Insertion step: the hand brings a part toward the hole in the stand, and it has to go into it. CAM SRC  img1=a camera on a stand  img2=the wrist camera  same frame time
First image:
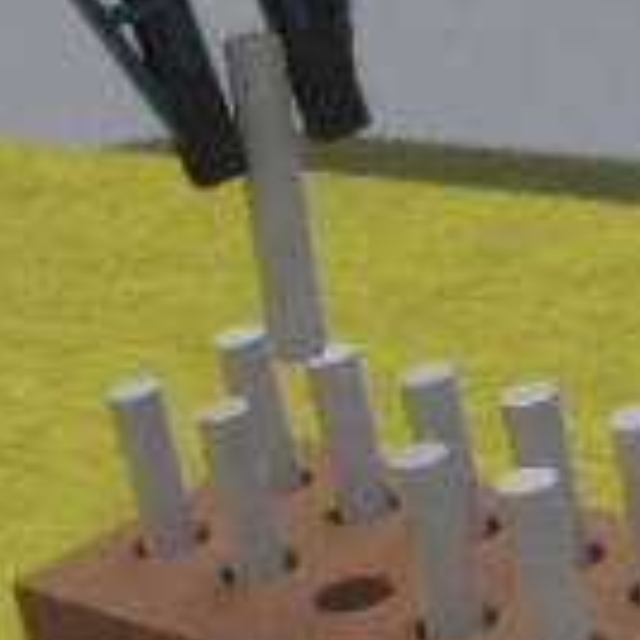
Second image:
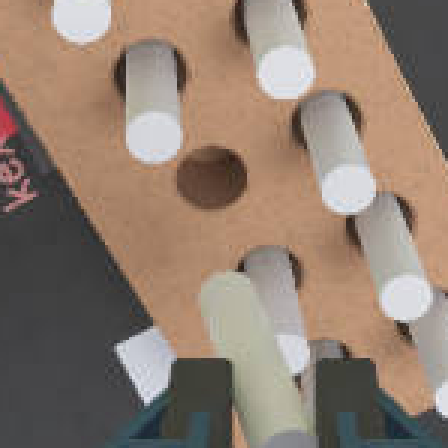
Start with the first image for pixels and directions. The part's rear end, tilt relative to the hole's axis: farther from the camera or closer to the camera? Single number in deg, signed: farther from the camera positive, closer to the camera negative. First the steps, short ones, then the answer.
If it were straight, the part would be seen about 70° from end-on
It's seen about 75° from end-on
Its rear end leans 75 - 70 = 5° farther from the camera, so its leading end points closer to the camera
Final answer: 5
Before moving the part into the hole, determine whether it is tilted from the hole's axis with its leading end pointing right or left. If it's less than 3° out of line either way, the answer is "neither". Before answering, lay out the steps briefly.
Leading end at [298, 355]
30 mm back along its center line: [270, 162]
If it were straight, that would be at [255, 169]
The difference has a component of 16.7 px right
At about 6.74 px/mm, that's 16.7 / 6.74 = 2.5 mm
Its rear end leans asin(2.5 / 30) = 5° that way, so its leading end points left
Final answer: left
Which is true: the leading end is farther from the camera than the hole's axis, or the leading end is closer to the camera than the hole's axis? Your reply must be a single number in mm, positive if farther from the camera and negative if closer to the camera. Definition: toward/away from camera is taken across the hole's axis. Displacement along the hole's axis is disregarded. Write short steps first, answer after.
The first image: leading end at [298, 355], hole at [353, 591]
The second image: leading end at [226, 294], hole at [212, 180]
Let g be the gap along the axis, d the offset away from the first image's camera, and s the offset to the right in the first image
s ≈ 0.1 mm
In the first image it looks 36.2 mm out along the axis: 0.91 g + 0.41 d = 36.2
In the second image it looks 17.8 mm out along the axis: 0.43 g - 0.87 d + 0.25 s = 17.8
Solving: g = 40.1 mm, d = -0.6 mm
Final answer: -0.6
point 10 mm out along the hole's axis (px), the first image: [339, 533]
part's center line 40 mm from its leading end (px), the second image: [275, 423]
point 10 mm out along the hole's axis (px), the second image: [215, 205]
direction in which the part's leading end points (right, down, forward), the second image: [-0.19, -0.33, 0.93]
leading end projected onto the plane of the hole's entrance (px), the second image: [212, 184]
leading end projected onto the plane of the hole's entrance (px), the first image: [354, 593]
